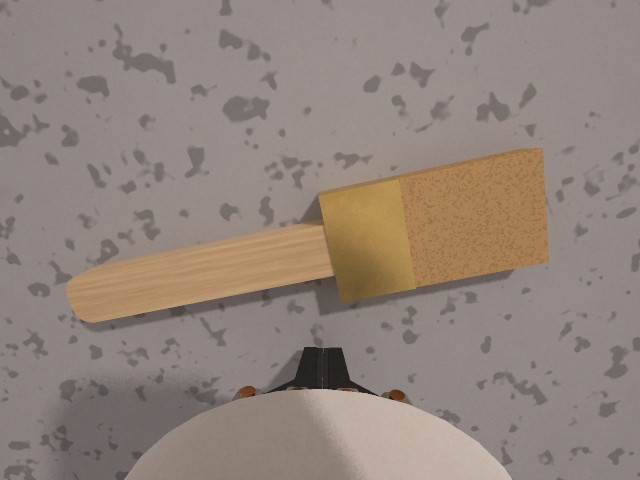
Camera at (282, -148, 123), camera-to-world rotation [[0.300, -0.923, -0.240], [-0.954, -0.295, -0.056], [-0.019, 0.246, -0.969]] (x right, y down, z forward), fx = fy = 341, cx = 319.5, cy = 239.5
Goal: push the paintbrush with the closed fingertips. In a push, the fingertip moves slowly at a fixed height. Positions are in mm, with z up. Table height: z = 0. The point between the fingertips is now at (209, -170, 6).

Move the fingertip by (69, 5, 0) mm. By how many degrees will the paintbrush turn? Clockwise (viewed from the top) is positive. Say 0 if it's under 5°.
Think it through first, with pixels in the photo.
The push goes from (322, 357) to (369, 180).
In the photo, it goes mostly up.
The center of mass is at (332, 245).
The push's line passes right of the center of mass.
Pushing up, right of the center of mass, turns it counterclockwise.
Answer: -23
